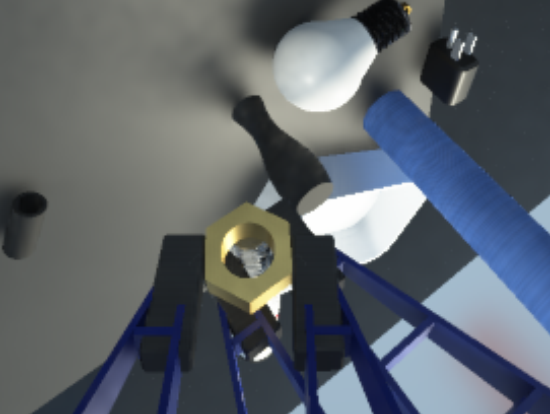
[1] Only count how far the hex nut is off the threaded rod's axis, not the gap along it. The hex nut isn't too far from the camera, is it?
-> No, it isn't.
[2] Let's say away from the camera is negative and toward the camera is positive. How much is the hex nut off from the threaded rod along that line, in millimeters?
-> +9.7 mm
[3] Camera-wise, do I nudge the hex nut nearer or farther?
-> farther
